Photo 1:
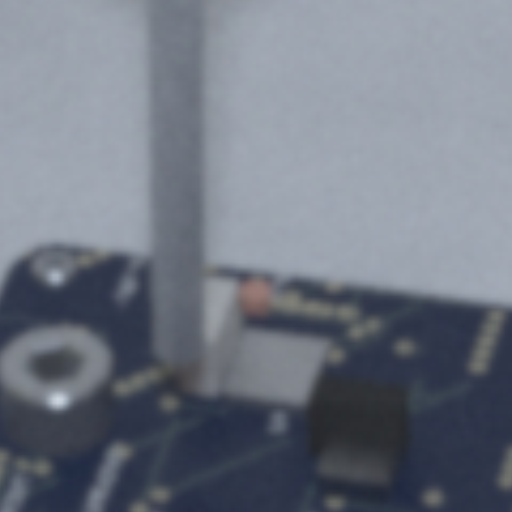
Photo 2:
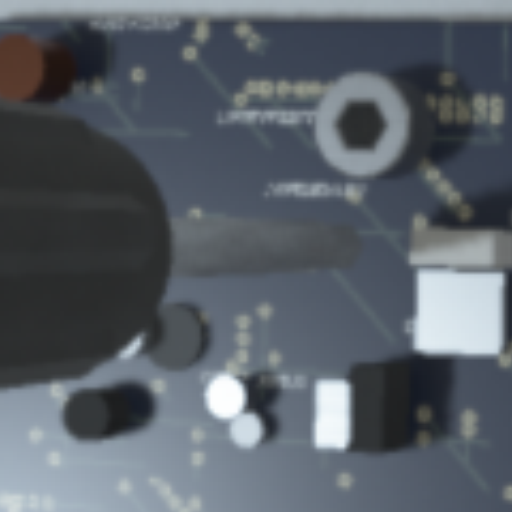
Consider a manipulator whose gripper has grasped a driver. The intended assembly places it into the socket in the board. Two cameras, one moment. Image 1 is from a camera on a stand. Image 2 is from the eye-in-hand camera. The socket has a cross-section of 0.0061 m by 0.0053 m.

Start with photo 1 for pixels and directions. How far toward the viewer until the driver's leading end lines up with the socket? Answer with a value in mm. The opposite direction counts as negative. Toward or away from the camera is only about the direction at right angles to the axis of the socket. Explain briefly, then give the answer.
Photo 1: leading end at (179, 353), socket at (54, 362)
Photo 2: leading end at (341, 246), socket at (360, 125)
Let g be the gap along the axis, d the offset away from photo 1's camera, and s the offset to the right in photo 1
s ≈ 12.6 mm
In photo 1 it looks -0.2 mm out along the axis: 0.75 g + 0.66 d - 0.01 s = -0.2
In photo 2 it looks 0.4 mm out along the axis: 0.4 g - 0.84 d - 0.37 s = 0.4
Solving: g = 3.7 mm, d = -4.3 mm
Answer: -4.3

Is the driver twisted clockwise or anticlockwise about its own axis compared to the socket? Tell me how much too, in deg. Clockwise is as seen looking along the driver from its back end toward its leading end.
2° anticlockwise

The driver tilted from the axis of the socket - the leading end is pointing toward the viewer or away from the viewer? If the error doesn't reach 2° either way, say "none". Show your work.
Leading end at (179, 353)
30 mm back along its center line: (176, 92)
If it were straight, that would be at (164, 116)
The difference has a component of 25.8 px away from the viewer
At about 6.51 px/mm, that's 25.8 / 6.51 = 4.0 mm
Its back end leans asin(4.0 / 30) = 8° that way, so its leading end points toward the viewer
Answer: toward

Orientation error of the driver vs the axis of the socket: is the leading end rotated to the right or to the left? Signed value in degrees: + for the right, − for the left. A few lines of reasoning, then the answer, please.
Leading end at (179, 353)
30 mm back along its center line: (176, 92)
If it were straight, that would be at (164, 116)
The difference has a component of 14.5 px to the right
At about 10.41 px/mm, that's 14.5 / 10.41 = 1.4 mm
Its back end leans asin(1.4 / 30) = 3° that way, so its leading end points to the left
Answer: -3

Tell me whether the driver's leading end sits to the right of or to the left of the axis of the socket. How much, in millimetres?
12.6 mm right

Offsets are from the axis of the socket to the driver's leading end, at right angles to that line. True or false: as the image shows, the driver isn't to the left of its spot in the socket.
True
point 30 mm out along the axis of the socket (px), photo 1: (34, 129)
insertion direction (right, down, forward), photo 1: [0.07, 0.68, 0.73]
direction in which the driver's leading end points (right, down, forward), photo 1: [0.02, 0.77, 0.64]
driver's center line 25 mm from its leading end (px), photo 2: (272, 246)
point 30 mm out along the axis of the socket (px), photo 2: (239, 110)
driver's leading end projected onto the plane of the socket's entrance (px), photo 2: (355, 246)
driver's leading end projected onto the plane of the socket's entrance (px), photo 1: (180, 381)

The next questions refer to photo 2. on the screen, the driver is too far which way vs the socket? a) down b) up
a

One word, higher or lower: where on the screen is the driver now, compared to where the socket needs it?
lower

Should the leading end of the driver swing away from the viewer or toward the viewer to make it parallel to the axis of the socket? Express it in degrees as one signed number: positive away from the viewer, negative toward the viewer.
-8

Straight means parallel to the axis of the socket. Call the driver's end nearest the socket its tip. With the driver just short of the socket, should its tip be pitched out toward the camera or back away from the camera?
Out toward the camera
